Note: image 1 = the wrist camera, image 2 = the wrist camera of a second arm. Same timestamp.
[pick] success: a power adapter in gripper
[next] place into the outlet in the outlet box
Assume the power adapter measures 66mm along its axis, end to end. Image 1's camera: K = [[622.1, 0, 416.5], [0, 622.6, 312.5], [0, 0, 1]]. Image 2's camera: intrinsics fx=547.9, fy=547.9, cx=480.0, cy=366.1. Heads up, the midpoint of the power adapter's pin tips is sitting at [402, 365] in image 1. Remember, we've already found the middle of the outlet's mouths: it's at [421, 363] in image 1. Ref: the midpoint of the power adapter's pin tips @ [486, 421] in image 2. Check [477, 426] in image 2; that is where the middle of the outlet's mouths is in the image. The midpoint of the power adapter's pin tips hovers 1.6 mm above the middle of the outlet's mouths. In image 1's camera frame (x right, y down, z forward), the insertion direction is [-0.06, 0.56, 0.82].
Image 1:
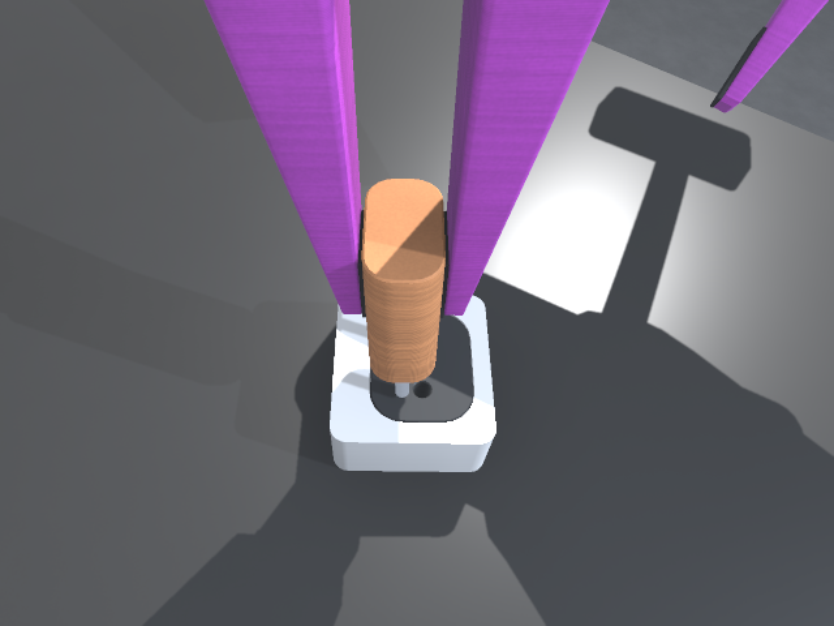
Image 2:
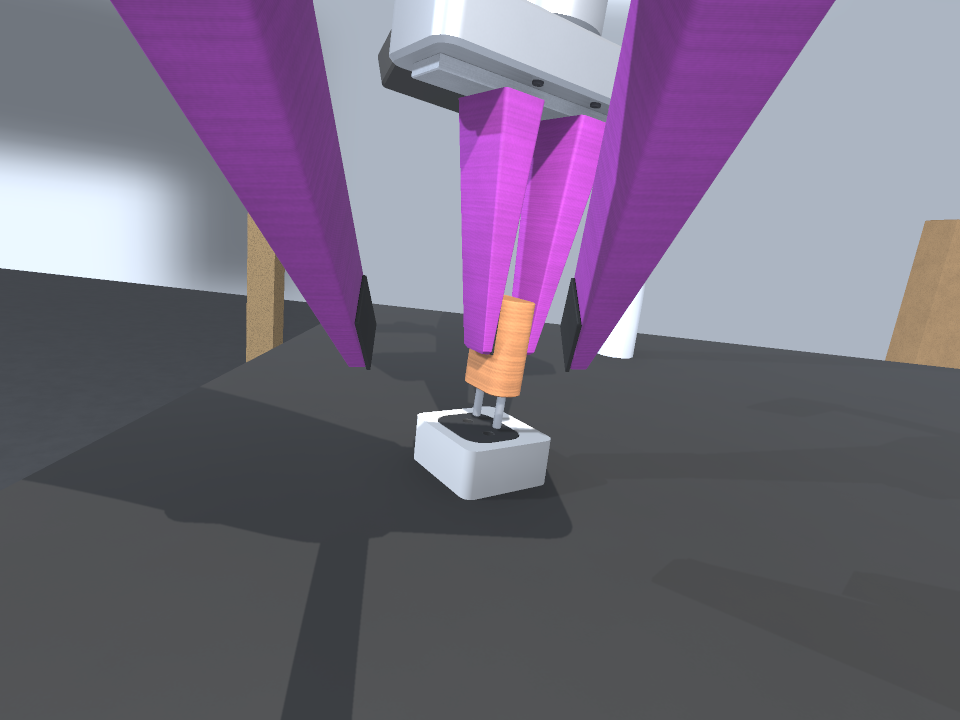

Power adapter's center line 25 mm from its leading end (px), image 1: [402, 322]
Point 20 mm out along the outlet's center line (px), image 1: [426, 330]
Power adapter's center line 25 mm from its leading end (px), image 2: [493, 375]
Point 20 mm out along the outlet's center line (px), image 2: [482, 389]
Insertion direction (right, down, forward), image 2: [-0.11, 0.97, 0.23]
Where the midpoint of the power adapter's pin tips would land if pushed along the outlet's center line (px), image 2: [485, 424]
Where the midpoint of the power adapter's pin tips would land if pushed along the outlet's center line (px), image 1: [402, 368]

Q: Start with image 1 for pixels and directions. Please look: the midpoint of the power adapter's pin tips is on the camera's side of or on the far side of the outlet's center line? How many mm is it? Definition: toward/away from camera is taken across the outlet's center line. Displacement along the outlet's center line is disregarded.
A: 2.6 mm to the camera's side

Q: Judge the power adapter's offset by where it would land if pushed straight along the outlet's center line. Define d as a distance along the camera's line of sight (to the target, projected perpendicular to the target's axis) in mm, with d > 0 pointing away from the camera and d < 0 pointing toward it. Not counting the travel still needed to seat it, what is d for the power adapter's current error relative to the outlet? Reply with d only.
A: -2.6

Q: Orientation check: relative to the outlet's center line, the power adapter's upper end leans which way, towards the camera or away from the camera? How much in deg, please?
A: 0°

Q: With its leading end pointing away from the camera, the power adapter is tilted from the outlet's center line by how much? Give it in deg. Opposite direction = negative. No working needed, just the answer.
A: 0

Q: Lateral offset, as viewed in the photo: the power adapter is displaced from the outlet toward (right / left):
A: Left

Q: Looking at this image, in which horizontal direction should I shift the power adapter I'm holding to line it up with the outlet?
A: To the right.

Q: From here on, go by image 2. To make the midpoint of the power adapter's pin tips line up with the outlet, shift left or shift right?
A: Left
